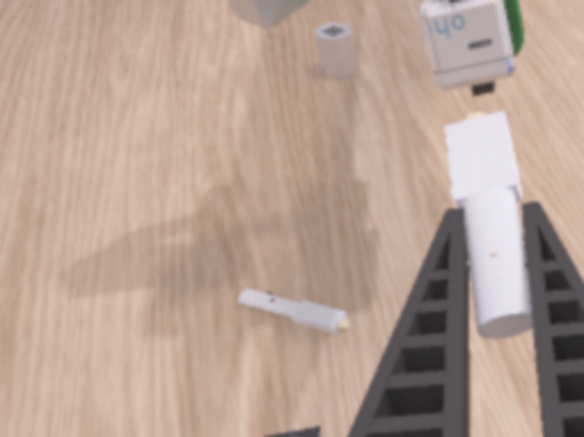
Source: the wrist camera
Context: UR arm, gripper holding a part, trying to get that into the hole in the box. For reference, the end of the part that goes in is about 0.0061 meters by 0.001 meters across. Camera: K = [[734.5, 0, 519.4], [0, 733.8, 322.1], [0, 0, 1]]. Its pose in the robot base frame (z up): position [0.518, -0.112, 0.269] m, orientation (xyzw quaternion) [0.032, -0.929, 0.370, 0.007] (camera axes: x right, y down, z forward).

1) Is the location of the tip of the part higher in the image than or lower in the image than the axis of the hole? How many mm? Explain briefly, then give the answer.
Tip at [474, 113], hole at [480, 44]
Gap along the axis ≈ 65.5 mm
Pushed straight in, it lands at [474, 45]
Its miss has a component of 1.1 px toward the bottom of the picture
Scale that way ≈ 3.76 px/mm
Offset = 1.1 / 3.76 = 0.3 mm
So: 0.3 mm lower

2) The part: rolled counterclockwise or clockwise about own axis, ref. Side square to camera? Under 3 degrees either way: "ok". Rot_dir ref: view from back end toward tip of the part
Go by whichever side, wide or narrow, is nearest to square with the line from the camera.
Counterclockwise

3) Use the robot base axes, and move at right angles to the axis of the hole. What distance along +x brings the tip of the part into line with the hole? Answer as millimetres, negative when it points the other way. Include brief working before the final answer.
Move right ≈ 1.6 mm, along [-0.99, -0.11, 0.02]
Move toward the bottom of the picture ≈ -0.3 mm, along [-0.05, 0.25, -0.97]
x: 1.6 × -0.99 + -0.3 × -0.05 = -1.6 mm
So: -1.6

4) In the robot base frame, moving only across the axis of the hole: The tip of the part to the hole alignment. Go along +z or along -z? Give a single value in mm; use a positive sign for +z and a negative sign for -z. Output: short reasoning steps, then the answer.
Move right ≈ 1.6 mm, along [-0.99, -0.11, 0.02]
Move toward the bottom of the picture ≈ -0.3 mm, along [-0.05, 0.25, -0.97]
z: 1.6 × 0.02 + -0.3 × -0.97 = 0.3 mm
So: 0.3

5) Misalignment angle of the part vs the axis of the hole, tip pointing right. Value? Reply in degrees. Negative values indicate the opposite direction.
-4

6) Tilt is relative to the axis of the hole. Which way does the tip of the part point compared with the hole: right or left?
Left

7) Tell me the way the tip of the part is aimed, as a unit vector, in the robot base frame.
[0.18, -0.98, 0.01]

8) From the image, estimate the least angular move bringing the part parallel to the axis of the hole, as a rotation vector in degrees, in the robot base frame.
[15, 3, -4]

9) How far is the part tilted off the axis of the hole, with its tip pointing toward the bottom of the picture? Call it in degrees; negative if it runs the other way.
-15

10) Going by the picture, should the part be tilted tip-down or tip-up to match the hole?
tip-down
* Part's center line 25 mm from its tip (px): [486, 187]
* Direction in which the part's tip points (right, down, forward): [-0.12, -0.73, 0.67]
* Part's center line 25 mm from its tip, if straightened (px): [474, 155]
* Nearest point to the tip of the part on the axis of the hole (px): [482, 112]
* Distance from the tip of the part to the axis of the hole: 1.7 mm
